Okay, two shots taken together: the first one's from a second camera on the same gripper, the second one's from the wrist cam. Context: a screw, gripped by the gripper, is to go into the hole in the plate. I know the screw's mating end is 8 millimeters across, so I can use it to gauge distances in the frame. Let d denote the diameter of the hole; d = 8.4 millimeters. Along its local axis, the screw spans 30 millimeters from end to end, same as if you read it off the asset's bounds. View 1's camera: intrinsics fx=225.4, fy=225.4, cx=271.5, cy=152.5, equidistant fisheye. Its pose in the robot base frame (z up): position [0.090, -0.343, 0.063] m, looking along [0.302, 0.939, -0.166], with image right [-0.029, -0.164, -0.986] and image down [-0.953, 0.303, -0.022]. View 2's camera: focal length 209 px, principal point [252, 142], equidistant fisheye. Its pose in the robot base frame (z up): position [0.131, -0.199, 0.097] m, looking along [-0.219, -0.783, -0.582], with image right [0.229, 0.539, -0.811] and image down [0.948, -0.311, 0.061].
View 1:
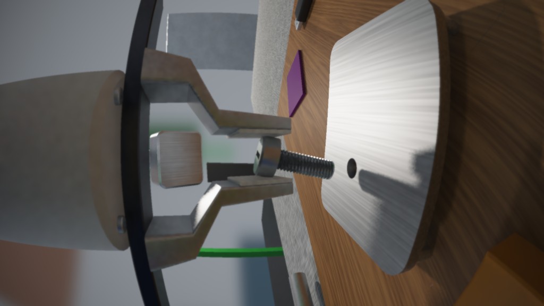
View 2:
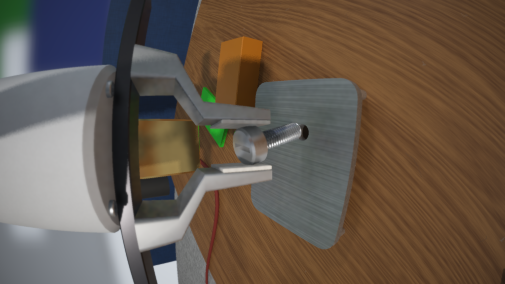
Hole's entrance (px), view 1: [351, 168]
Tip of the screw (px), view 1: [330, 170]
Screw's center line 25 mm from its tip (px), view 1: [270, 157]
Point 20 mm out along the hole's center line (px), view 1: [305, 168]
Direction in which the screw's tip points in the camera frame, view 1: [0.96, 0.21, 0.20]
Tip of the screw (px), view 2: [295, 130]
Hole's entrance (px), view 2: [302, 132]
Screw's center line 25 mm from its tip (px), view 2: [252, 144]
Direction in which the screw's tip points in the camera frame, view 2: [0.81, -0.25, 0.54]
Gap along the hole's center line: 8.3 mm
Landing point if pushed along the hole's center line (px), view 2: [306, 130]
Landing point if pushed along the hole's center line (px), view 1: [348, 170]
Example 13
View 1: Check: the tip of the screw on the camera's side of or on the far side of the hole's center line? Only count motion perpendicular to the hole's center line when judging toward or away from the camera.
Far side
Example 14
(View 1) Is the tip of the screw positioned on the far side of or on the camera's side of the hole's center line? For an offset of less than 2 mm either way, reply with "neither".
Far side
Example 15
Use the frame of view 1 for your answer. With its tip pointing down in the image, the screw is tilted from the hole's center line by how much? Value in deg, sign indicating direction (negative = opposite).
11
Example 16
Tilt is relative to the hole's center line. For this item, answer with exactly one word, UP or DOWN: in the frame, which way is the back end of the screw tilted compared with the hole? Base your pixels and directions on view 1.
UP
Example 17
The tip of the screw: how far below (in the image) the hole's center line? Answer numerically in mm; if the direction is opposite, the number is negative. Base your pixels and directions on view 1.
0.8
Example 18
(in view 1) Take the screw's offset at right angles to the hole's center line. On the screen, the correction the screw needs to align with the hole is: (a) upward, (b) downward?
(a) upward
